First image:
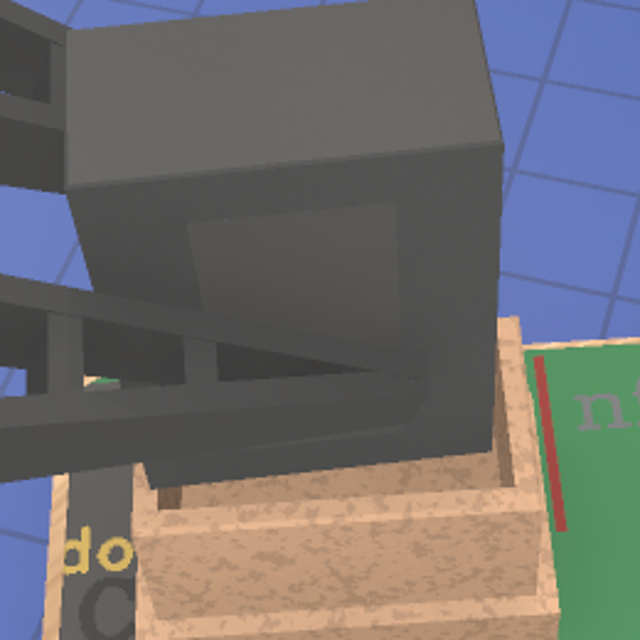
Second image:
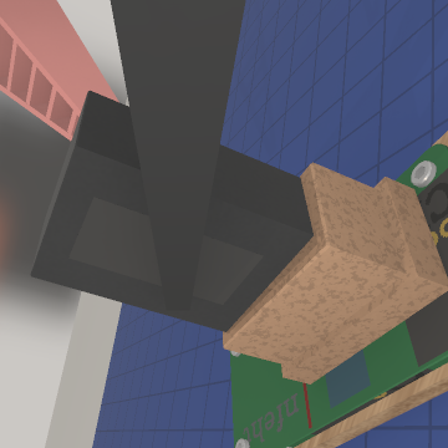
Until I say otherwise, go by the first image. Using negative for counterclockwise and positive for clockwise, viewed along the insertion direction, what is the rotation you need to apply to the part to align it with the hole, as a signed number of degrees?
+3°

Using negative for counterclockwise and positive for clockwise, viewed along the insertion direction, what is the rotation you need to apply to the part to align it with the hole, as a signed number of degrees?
+3°

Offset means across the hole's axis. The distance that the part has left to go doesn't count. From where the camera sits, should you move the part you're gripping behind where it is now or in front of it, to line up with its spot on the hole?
In front

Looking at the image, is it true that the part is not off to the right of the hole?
Yes

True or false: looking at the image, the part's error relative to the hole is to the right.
False
